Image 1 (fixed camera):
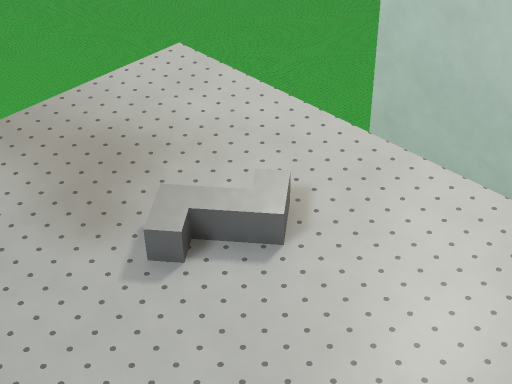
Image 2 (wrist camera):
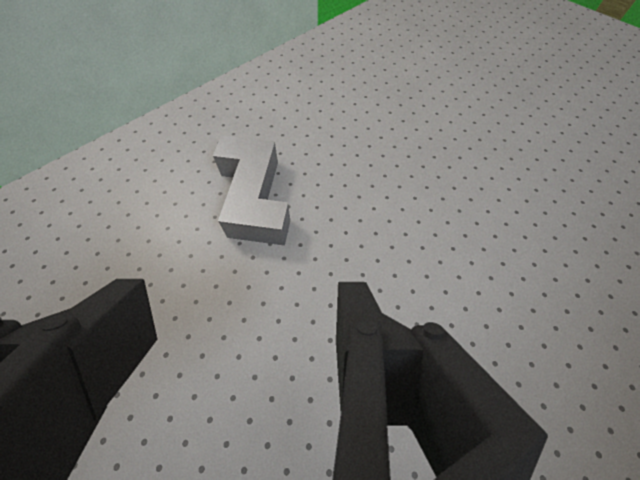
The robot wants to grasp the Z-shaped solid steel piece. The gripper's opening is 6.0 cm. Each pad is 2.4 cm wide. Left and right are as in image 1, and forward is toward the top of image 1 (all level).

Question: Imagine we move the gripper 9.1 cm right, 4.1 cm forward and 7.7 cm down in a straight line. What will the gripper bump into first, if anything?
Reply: Nothing
